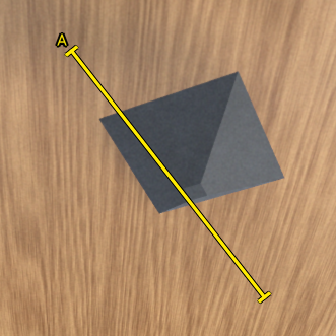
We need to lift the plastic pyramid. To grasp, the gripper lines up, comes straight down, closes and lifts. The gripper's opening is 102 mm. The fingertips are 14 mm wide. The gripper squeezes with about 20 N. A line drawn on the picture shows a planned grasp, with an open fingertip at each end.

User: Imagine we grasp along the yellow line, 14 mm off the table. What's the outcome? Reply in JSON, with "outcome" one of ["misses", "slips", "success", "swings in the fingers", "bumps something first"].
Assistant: {"outcome": "slips"}
